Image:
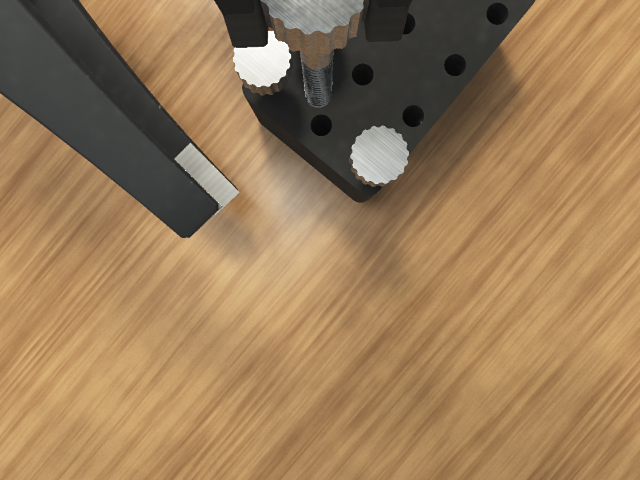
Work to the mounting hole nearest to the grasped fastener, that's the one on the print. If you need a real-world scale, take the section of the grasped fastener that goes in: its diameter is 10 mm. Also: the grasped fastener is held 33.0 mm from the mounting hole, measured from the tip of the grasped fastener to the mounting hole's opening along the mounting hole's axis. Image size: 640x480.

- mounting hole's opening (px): (321, 125)
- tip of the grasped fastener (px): (318, 95)
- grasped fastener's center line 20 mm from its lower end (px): (317, 68)
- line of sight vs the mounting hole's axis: 18.8 deg
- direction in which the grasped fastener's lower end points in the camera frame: [0.01, -0.02, 1.00]
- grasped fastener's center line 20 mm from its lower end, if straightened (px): (317, 67)
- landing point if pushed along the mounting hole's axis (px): (319, 125)
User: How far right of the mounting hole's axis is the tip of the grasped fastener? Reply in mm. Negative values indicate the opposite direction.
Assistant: -1
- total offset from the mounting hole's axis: 1 mm
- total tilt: 0.4 deg
